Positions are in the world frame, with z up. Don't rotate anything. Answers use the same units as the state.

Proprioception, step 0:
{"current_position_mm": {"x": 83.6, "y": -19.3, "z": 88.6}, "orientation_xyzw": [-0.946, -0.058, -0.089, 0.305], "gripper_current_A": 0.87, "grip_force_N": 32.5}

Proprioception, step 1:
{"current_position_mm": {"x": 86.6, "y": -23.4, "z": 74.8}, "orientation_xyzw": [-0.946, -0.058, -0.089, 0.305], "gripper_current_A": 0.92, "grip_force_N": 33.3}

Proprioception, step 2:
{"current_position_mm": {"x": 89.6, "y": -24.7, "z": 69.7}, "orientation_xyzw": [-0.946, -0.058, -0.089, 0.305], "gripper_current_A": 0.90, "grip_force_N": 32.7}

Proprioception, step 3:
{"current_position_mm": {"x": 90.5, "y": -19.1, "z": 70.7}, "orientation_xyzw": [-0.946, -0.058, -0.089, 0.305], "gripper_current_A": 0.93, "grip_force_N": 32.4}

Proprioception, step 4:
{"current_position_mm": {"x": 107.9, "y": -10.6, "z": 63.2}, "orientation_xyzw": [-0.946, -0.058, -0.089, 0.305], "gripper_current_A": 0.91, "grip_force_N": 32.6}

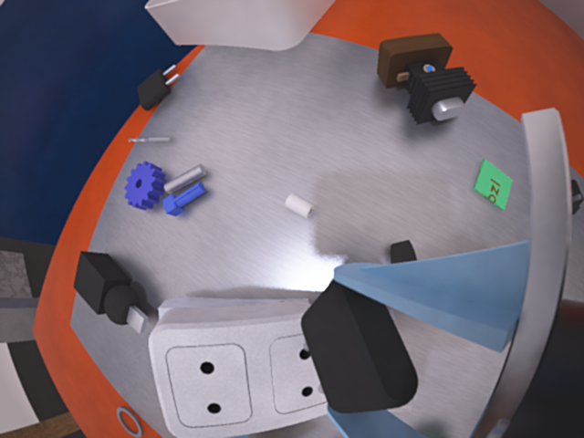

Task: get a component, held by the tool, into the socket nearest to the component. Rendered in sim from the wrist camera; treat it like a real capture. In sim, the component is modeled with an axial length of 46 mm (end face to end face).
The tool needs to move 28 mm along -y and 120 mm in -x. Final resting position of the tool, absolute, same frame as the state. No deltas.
{"x": -12.1, "y": -38.6, "z": 63.2}
